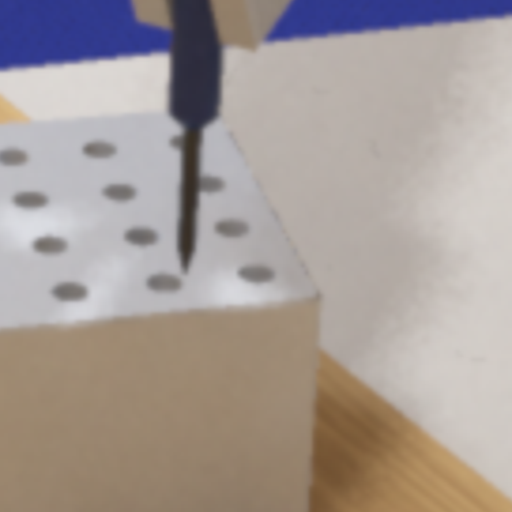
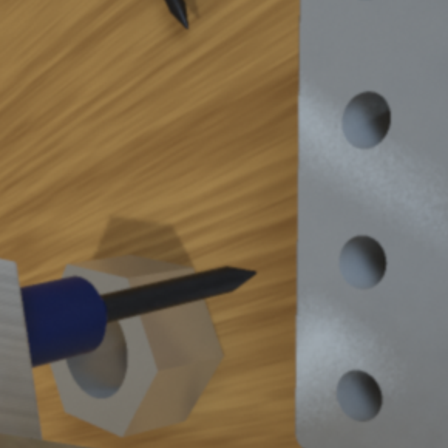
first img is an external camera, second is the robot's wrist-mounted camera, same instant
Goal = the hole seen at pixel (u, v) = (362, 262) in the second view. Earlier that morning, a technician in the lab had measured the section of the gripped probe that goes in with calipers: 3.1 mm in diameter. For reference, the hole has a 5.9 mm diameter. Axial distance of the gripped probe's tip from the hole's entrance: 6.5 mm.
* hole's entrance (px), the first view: (164, 283)
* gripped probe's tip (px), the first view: (184, 274)
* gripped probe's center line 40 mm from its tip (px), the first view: (198, 24)
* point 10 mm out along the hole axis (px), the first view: (165, 226)
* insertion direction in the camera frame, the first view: [-0.05, 0.77, 0.64]
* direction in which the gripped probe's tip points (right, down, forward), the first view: [-0.07, 0.80, 0.59]
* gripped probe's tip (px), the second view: (255, 272)
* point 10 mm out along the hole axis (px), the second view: (298, 273)
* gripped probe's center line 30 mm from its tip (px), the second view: (51, 321)
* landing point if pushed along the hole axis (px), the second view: (295, 265)
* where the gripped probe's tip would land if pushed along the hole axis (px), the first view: (183, 311)

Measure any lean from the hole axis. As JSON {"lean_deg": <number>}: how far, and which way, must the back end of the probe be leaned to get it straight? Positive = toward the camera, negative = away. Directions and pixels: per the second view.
{"lean_deg": -2}

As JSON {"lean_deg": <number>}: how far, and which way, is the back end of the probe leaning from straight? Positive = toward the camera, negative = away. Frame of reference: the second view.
{"lean_deg": 2}

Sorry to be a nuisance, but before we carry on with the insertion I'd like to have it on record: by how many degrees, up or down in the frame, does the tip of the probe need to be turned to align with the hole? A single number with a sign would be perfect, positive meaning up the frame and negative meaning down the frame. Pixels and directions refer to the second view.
-3°

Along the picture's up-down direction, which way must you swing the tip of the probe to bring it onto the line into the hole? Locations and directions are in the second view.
Downward

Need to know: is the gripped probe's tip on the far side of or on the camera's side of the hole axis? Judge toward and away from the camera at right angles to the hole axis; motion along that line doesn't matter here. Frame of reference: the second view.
far side

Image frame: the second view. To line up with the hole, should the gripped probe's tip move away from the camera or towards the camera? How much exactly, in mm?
towards, 9.0 mm
